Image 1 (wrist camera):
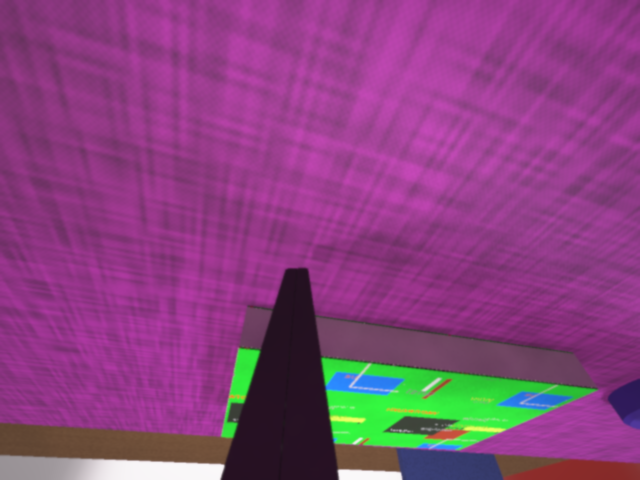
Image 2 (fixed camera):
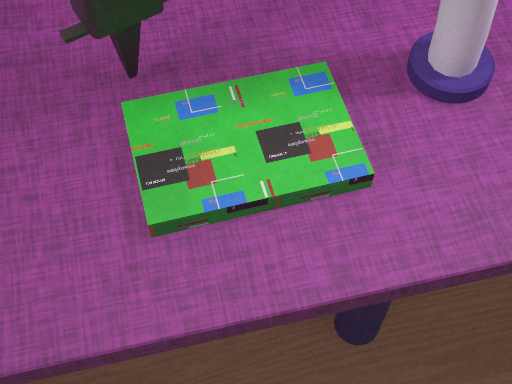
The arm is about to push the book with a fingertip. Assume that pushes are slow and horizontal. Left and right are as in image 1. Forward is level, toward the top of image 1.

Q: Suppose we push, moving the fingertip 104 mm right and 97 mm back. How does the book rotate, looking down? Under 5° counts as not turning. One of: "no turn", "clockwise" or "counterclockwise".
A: clockwise

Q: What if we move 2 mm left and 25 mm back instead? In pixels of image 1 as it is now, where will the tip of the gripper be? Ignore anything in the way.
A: [296, 307]

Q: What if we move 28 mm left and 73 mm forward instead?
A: [163, 70]

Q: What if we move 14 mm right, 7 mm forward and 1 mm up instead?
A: [332, 260]

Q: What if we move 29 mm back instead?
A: [301, 313]
